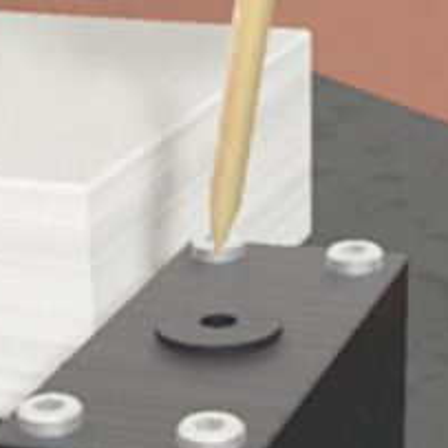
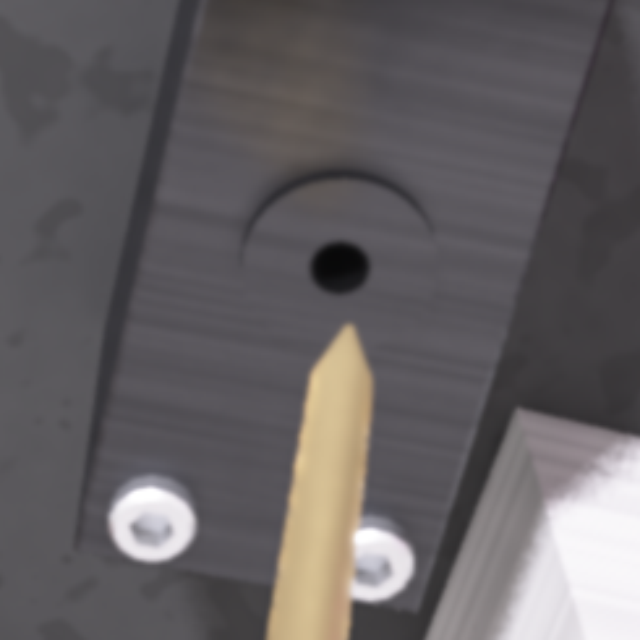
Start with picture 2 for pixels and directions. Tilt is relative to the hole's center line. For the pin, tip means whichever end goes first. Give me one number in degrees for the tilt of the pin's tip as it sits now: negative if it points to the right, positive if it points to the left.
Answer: -9°
